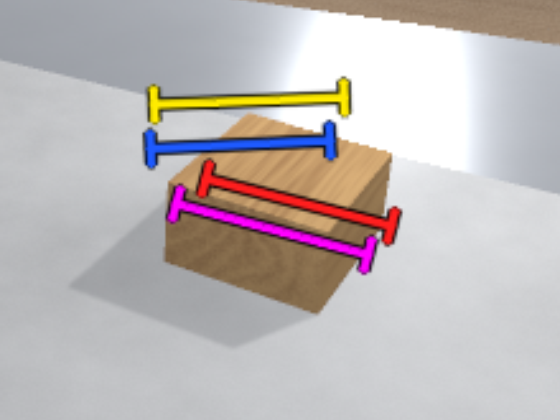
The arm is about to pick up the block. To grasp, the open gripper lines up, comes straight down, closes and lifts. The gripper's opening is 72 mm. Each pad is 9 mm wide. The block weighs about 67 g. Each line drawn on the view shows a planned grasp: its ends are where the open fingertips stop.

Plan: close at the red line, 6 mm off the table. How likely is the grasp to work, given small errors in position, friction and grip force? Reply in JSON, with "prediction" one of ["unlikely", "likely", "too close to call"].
{"prediction": "likely"}
